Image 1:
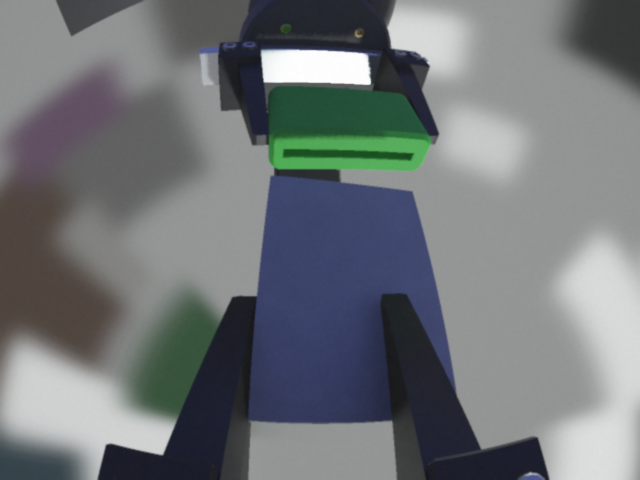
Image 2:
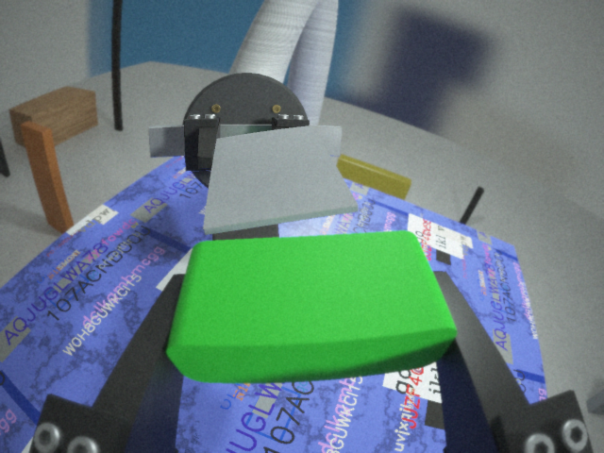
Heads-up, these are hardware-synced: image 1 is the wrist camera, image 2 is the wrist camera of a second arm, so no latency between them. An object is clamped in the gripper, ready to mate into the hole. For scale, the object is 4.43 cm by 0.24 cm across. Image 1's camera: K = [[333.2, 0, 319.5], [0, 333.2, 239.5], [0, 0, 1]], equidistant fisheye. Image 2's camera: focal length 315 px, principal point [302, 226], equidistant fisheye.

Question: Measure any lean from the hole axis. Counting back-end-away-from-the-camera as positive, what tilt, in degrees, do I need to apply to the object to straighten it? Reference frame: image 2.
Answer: -2 degrees
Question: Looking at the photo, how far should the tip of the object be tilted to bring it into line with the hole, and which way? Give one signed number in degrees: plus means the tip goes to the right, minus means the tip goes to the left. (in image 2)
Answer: -7°
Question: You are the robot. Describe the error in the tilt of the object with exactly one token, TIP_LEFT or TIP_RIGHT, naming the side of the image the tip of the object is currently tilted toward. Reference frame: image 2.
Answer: TIP_RIGHT
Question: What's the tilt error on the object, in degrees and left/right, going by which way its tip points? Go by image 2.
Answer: 7° right
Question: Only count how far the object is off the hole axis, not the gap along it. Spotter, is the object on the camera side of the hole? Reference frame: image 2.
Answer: Yes
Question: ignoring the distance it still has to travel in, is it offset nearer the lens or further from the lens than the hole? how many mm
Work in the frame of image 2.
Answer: nearer the lens, 1 mm
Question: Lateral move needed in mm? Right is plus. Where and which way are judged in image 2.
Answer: 5 mm
